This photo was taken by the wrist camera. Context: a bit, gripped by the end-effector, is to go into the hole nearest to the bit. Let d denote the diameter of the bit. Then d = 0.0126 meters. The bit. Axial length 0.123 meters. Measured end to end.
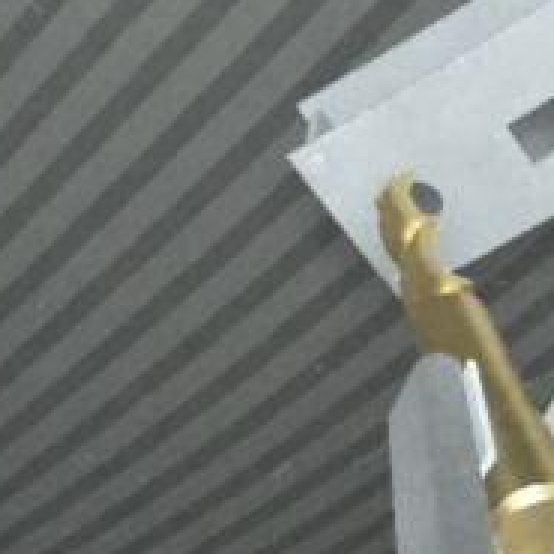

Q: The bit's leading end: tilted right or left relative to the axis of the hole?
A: left
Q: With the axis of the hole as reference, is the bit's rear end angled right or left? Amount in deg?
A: 7° right
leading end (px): [394, 189]
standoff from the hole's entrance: 9.6 mm
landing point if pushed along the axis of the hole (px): [393, 170]
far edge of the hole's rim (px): [416, 228]
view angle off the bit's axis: 21°
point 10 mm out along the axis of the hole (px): [417, 225]
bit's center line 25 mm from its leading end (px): [410, 228]
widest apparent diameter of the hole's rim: 56 px
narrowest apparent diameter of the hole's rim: 46 px
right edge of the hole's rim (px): [443, 203]
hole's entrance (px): [415, 205]
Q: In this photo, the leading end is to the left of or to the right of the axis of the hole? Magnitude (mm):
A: 4.8 mm left
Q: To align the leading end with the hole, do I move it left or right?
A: right
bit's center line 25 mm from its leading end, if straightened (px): [396, 246]
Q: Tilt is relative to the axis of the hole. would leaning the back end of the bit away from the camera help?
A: yes
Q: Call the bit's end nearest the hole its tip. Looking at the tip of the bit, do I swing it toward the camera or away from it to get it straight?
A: Toward
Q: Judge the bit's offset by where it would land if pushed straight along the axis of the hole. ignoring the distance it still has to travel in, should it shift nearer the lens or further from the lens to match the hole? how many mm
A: further from the lens, 10.4 mm
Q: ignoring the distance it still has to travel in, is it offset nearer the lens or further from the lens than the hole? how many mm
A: nearer the lens, 10.4 mm
